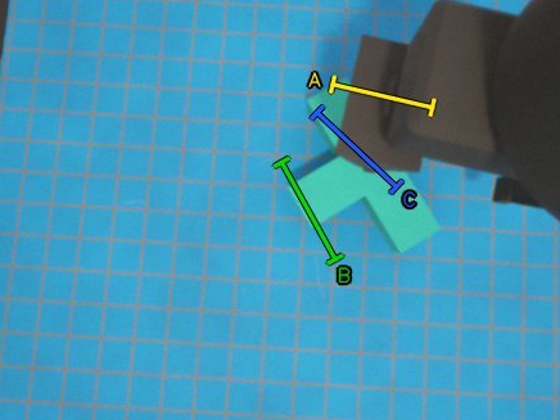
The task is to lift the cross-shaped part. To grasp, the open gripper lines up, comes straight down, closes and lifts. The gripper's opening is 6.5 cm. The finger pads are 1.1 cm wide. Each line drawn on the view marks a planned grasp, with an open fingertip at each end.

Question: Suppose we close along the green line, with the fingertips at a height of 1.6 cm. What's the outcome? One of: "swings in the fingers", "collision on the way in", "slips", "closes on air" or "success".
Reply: success
